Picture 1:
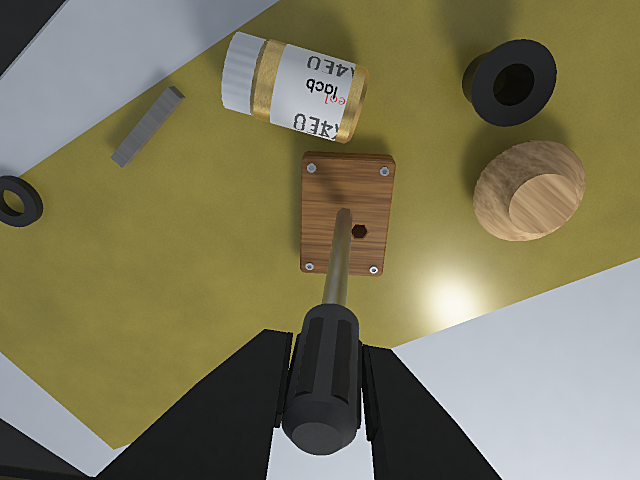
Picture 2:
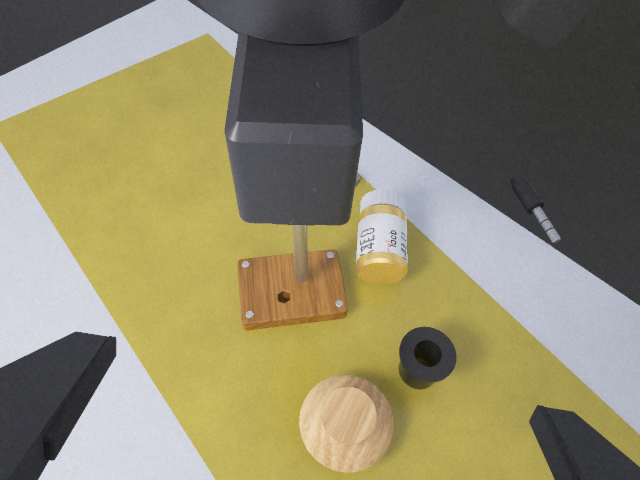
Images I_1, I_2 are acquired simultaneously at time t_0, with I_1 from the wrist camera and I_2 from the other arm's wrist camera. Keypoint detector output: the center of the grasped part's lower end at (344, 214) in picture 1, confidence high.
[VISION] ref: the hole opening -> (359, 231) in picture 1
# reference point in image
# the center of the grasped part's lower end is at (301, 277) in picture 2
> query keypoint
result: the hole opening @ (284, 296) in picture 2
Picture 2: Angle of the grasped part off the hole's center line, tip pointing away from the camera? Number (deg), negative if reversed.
-3

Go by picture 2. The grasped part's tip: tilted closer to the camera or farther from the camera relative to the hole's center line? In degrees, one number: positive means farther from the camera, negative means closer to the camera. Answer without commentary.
-3

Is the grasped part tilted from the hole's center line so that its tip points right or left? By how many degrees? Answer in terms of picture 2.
Right, 1°

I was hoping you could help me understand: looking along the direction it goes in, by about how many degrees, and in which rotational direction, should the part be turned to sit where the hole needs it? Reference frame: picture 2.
9° counterclockwise

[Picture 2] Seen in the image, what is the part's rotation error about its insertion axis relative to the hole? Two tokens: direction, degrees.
clockwise 9

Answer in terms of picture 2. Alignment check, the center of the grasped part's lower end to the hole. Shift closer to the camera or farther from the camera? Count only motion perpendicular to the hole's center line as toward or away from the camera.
Closer

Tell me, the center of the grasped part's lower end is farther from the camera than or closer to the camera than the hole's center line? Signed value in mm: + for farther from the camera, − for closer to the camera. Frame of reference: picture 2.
9.6
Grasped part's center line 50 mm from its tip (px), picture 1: (338, 265)
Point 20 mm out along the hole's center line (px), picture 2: (283, 281)
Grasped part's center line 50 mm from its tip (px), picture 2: (300, 231)
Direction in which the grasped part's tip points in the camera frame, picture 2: [-0.01, 0.58, 0.81]
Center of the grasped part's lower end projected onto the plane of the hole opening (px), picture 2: (301, 282)
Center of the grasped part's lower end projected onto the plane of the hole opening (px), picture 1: (344, 209)

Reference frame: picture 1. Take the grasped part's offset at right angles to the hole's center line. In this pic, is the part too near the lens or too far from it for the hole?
Too near
